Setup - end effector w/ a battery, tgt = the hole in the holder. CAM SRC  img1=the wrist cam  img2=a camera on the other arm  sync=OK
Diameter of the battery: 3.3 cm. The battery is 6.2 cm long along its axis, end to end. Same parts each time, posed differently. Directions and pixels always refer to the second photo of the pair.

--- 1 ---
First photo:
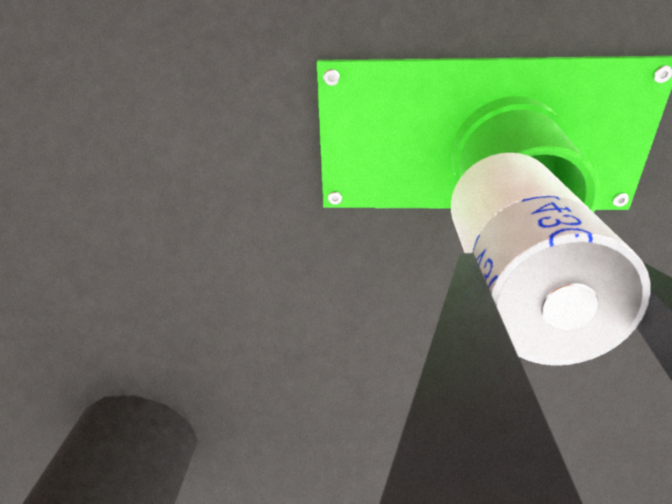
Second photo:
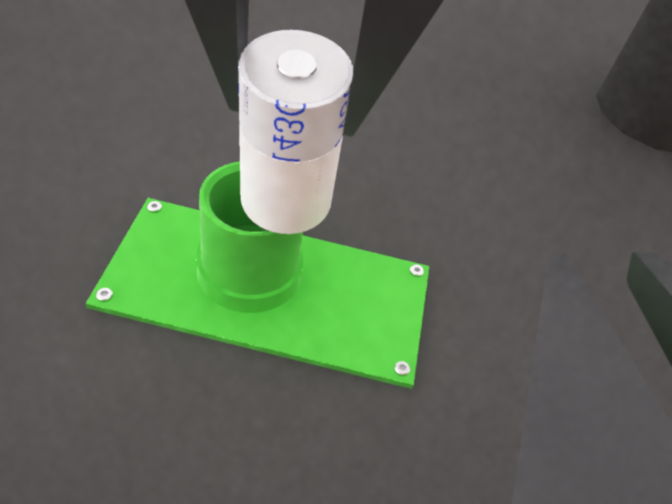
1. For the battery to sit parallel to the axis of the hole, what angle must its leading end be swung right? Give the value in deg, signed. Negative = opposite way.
-1.4
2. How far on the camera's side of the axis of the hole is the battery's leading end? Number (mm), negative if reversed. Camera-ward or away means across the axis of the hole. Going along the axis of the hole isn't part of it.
6.8
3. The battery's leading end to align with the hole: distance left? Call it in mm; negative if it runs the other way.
12.0
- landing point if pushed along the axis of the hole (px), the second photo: (284, 211)
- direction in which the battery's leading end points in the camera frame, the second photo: [-0.11, 0.55, 0.83]
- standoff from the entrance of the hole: 7.2 mm

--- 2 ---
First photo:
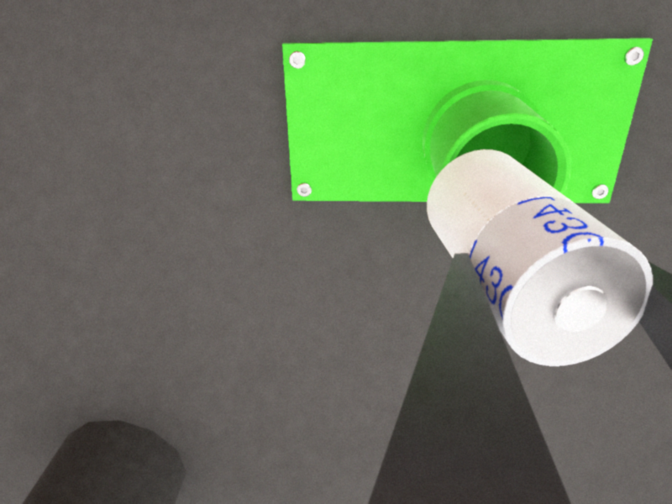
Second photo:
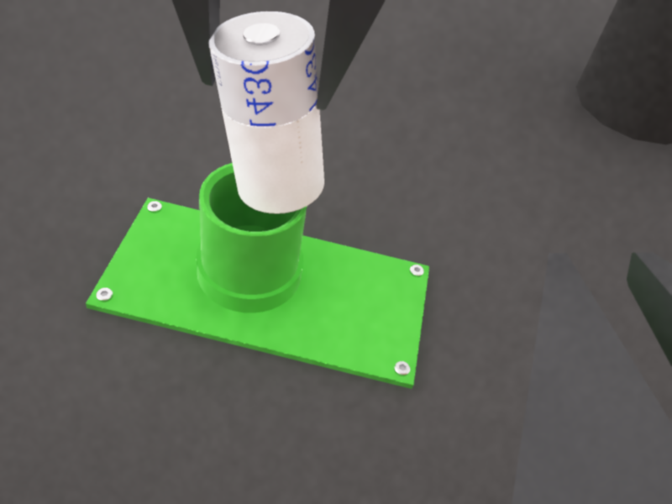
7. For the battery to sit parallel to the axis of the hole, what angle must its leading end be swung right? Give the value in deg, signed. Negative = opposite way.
-10.0
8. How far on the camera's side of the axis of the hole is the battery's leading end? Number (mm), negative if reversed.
-4.1
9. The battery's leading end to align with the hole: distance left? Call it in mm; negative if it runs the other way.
9.9
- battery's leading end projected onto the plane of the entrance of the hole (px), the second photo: (280, 190)
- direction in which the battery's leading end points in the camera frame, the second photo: [0.04, 0.68, 0.73]
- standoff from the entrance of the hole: 3.4 mm

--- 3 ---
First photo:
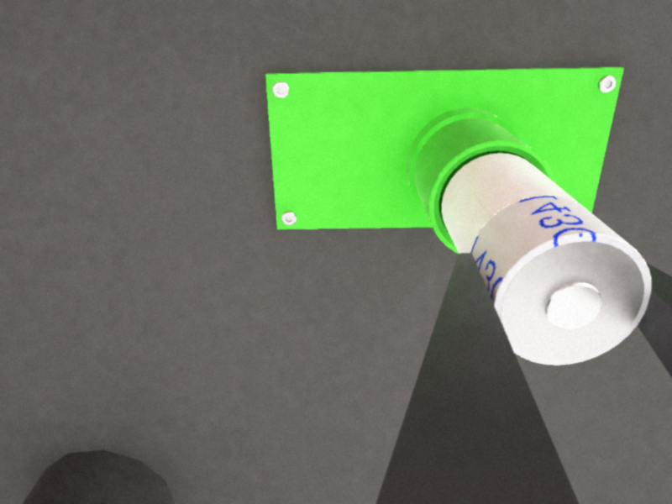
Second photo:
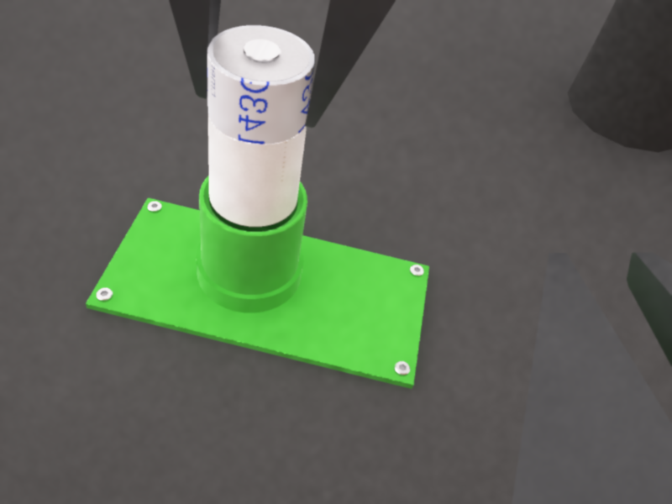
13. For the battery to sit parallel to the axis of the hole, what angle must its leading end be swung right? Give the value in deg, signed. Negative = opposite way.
0.0
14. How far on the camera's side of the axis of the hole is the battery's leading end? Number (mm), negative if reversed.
0.1
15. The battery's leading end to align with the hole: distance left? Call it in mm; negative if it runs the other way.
-0.1
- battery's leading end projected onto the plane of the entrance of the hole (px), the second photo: (253, 195)
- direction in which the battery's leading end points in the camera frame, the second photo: [-0.14, 0.66, 0.74]
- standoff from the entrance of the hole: 0.2 mm

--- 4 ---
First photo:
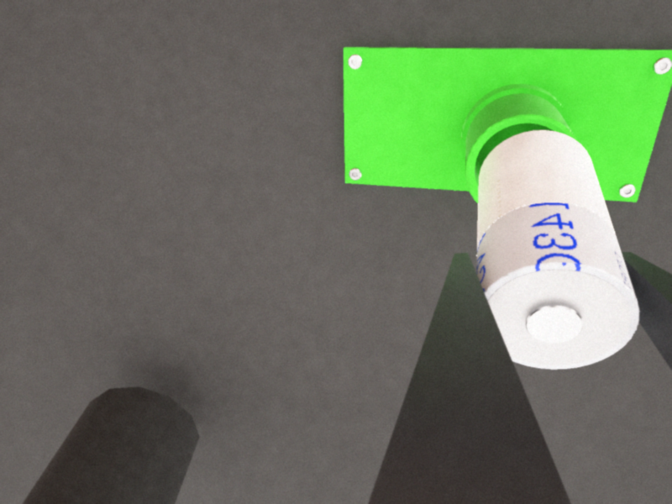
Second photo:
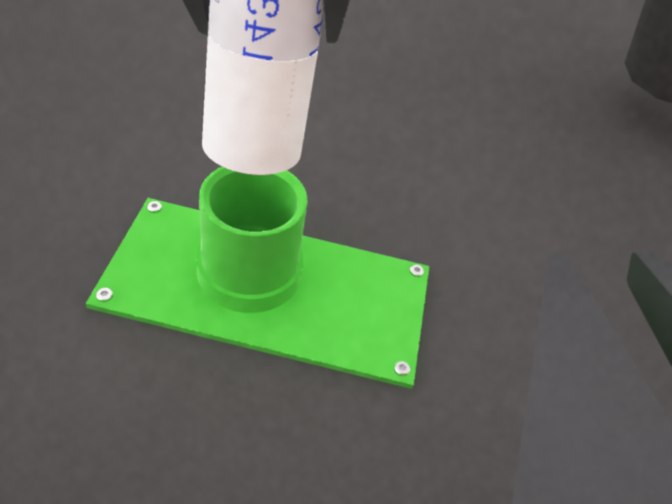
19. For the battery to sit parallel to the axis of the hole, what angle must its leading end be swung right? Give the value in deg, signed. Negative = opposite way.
2.8
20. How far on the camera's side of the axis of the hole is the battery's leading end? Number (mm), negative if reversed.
7.3
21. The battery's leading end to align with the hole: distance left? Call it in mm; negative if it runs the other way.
-1.6
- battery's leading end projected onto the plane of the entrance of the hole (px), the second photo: (249, 209)
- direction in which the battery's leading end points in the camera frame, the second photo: [-0.18, 0.77, 0.62]
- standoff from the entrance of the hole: 29.2 mm
